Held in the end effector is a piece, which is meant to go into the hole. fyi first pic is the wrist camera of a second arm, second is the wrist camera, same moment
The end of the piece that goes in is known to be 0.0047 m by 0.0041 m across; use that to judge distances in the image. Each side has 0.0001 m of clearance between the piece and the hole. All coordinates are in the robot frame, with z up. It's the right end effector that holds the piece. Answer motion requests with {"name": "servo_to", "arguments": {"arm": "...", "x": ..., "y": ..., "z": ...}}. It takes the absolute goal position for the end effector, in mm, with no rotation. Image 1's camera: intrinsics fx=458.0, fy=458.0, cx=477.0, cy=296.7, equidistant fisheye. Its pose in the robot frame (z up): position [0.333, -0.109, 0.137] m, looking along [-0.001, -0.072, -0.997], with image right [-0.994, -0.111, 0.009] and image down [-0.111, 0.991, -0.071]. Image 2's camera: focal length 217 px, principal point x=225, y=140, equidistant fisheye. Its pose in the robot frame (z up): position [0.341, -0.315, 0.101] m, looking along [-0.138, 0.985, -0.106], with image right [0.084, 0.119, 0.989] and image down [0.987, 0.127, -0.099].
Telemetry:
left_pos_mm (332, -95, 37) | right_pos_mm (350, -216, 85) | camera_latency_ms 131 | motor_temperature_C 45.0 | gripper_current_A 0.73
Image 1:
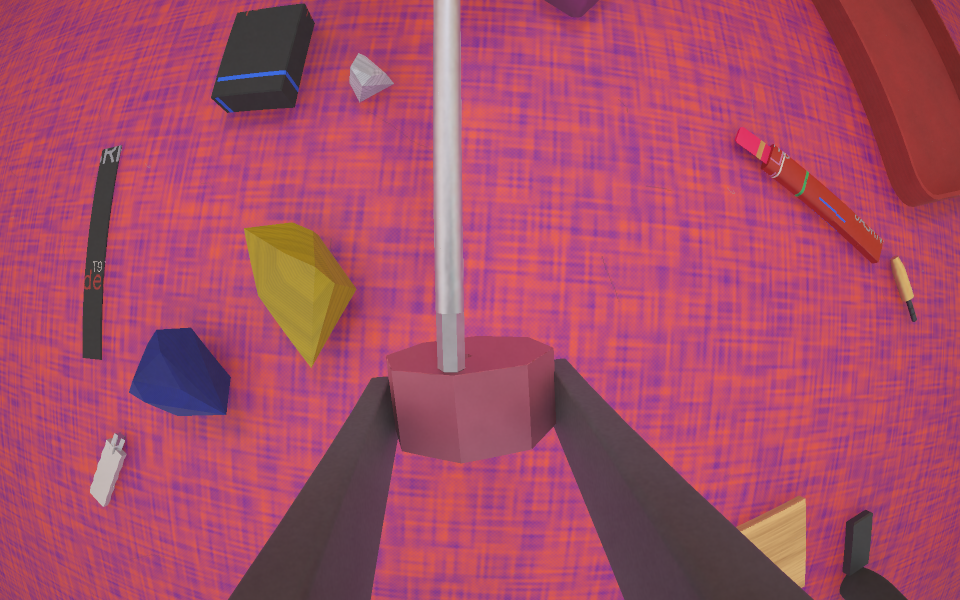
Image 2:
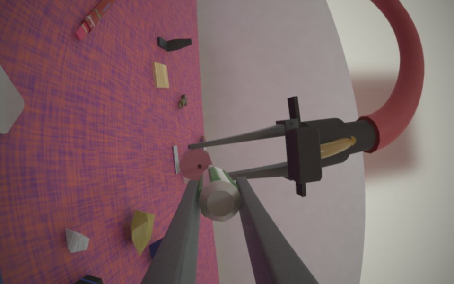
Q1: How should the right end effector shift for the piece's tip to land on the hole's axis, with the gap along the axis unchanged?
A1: {"name": "servo_to", "arguments": {"arm": "right", "x": 349, "y": -218, "z": 74}}

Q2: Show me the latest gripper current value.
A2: 0.73 A
